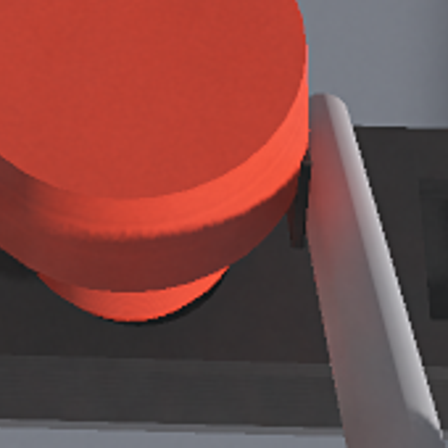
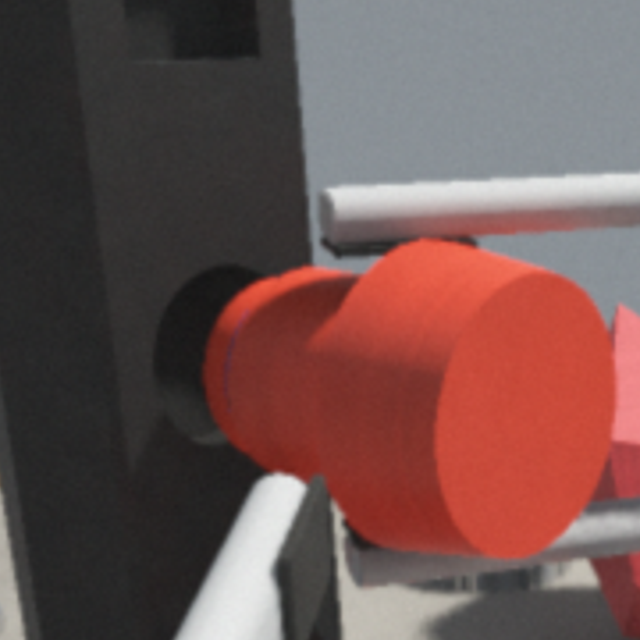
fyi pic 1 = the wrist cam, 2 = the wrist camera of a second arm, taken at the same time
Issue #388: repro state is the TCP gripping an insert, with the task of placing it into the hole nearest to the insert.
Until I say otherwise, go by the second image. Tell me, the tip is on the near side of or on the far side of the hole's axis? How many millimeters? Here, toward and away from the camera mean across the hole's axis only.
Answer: far side, 3 mm
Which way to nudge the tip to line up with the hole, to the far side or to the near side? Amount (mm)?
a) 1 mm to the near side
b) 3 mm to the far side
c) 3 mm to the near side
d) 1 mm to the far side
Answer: c
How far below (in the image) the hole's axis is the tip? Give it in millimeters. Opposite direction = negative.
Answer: 1
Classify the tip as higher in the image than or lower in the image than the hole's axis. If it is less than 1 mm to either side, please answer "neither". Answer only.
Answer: neither
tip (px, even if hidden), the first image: x=130, y=234
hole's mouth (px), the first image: x=140, y=238
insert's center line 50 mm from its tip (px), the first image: x=128, y=53
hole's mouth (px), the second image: x=228, y=356
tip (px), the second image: x=273, y=368
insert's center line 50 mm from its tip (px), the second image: x=516, y=414
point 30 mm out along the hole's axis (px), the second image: x=362, y=381
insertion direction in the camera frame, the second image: [-0.81, -0.20, 0.55]
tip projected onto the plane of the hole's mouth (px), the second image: x=242, y=362
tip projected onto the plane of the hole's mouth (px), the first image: x=130, y=253
